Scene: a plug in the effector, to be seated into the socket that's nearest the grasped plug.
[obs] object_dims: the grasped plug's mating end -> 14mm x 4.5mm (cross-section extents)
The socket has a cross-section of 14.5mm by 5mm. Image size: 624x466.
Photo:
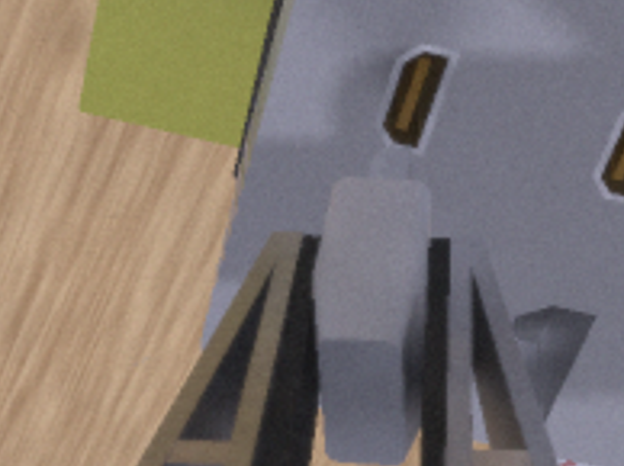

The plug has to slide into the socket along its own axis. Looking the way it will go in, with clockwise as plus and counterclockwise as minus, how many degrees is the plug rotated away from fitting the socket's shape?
-17°

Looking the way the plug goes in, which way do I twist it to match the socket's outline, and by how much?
Clockwise, 17°

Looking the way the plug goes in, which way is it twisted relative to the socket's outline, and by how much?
Counterclockwise, 17°

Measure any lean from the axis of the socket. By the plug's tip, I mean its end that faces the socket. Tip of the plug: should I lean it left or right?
Left.

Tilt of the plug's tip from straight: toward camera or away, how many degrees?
Away, 3°

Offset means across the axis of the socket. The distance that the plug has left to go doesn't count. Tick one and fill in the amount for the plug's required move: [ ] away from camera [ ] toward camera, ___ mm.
Toward camera, 3.8 mm

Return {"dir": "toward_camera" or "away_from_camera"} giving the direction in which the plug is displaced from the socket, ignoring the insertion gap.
{"dir": "away_from_camera"}

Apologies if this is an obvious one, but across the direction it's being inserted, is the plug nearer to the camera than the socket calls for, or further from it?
further

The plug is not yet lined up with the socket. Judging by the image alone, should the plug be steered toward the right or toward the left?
Toward the right

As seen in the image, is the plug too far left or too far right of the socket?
Too far left

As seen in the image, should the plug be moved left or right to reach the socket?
Right
